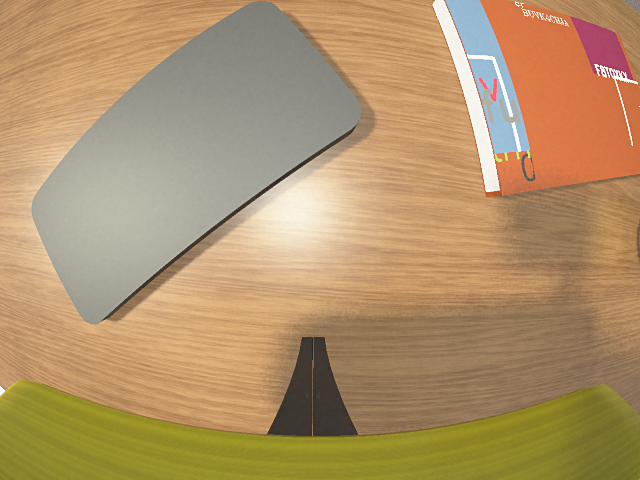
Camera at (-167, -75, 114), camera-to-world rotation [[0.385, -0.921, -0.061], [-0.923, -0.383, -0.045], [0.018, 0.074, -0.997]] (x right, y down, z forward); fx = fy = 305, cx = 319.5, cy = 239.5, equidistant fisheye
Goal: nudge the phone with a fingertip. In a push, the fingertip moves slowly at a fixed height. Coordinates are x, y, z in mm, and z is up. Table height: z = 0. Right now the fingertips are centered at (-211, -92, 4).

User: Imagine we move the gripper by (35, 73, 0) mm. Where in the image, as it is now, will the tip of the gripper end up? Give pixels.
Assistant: (174, 186)

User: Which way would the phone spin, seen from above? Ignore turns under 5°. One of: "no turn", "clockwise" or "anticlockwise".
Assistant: no turn

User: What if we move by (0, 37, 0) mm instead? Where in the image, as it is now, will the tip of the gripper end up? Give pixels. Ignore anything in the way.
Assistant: (223, 306)

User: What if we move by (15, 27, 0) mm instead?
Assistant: (260, 282)
